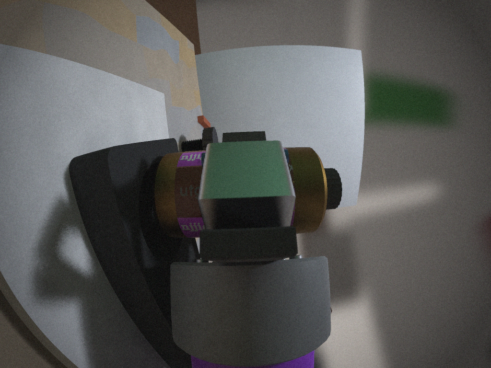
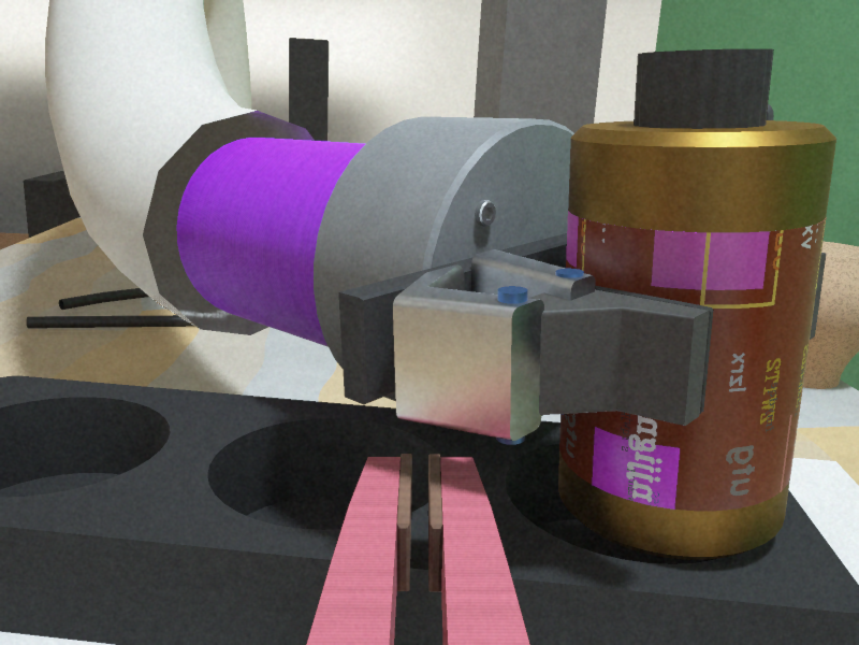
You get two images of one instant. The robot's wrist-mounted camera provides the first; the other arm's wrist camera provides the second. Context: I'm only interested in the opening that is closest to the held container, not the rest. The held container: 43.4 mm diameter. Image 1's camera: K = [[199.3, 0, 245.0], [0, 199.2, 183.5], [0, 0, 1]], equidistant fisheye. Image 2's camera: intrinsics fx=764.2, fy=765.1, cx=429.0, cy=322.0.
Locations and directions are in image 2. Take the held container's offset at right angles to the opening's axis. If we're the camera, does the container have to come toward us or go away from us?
away from us
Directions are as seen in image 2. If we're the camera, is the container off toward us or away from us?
toward us
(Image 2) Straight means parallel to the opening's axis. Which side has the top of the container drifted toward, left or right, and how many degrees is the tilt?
Left, 4°
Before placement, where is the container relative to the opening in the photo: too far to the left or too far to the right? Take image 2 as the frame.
It's too far to the right.
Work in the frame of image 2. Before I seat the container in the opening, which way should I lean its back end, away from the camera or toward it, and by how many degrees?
Away from the camera, by 2 degrees.
